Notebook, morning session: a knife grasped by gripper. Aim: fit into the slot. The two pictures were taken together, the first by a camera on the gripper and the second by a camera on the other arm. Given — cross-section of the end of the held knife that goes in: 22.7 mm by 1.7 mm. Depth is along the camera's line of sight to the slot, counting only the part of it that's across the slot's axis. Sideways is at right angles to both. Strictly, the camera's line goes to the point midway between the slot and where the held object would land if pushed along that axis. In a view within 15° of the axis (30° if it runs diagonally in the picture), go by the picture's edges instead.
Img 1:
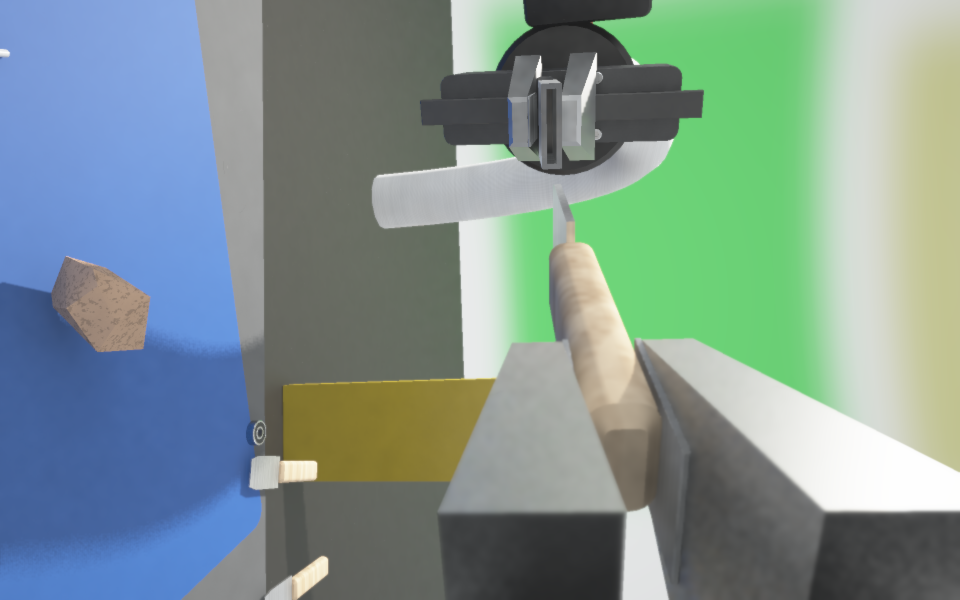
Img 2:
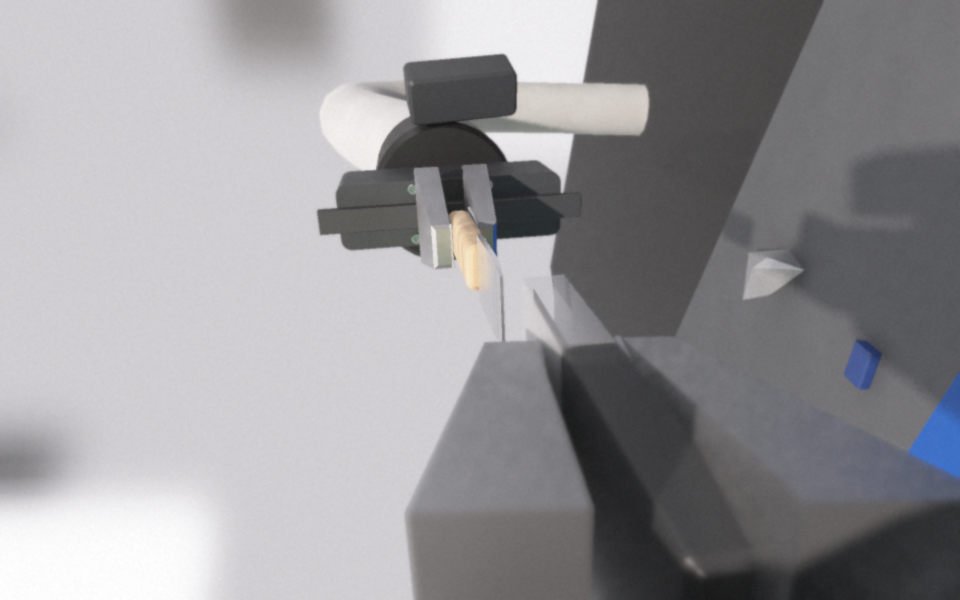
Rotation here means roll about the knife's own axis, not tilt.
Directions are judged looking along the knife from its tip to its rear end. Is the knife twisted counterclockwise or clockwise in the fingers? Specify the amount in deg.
0.0°
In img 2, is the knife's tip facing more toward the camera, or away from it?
toward
